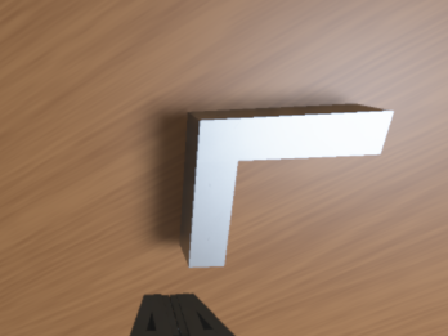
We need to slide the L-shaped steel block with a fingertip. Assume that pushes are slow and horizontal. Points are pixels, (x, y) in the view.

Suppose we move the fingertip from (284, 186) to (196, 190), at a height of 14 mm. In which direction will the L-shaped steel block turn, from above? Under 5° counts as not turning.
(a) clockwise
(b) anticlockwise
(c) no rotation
a
